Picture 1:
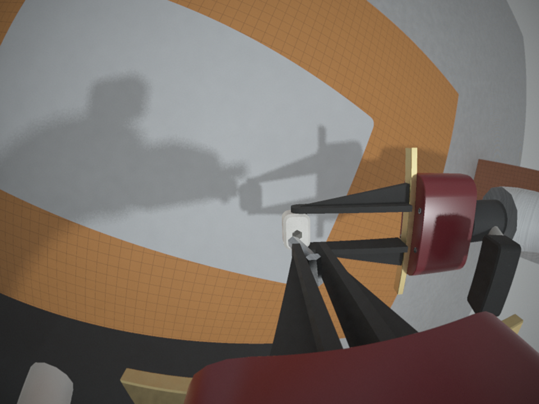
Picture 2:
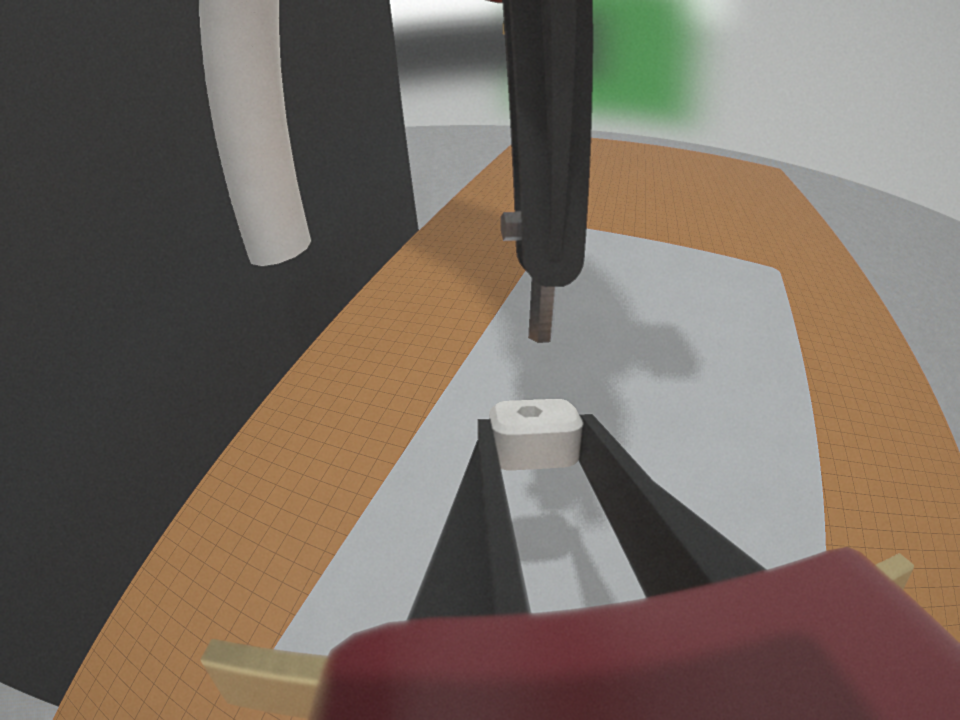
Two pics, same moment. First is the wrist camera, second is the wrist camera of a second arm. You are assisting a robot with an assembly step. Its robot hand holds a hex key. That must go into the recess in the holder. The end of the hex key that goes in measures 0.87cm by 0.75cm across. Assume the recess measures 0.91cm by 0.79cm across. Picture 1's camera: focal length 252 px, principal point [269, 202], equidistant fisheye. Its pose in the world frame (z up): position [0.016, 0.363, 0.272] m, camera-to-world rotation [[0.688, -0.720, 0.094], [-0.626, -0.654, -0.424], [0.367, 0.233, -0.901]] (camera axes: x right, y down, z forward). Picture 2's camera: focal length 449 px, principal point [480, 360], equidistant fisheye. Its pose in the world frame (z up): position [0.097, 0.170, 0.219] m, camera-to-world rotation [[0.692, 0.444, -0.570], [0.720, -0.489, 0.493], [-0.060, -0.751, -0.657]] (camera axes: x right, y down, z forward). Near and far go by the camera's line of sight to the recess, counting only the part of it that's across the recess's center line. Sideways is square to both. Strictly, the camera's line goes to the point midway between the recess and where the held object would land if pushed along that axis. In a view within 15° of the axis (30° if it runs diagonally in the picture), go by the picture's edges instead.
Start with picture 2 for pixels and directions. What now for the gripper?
Tilt the hex key's tail end 2° to the left and 11° further from the camera, pivoting on its leading end. Twist it 7° clockwise, as seen from its tail end. Shift the hex key 0.3 cm to the left and 0.7 cm nearer to the camera. Then slide it straight in.
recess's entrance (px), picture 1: [297, 235]
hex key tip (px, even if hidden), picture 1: [293, 241]
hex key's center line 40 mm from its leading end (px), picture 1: [315, 264]
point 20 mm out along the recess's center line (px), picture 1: [300, 244]
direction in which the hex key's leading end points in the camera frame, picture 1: [-0.23, -0.19, 0.96]
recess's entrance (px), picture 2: [529, 411]
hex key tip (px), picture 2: [540, 338]
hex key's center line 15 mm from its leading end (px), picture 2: [543, 296]
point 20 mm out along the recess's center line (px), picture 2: [531, 355]
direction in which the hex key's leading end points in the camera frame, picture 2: [0.00, 0.84, 0.54]
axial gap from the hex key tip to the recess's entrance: 2.4 cm
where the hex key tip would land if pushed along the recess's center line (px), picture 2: [538, 402]
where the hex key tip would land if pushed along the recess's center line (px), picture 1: [289, 231]
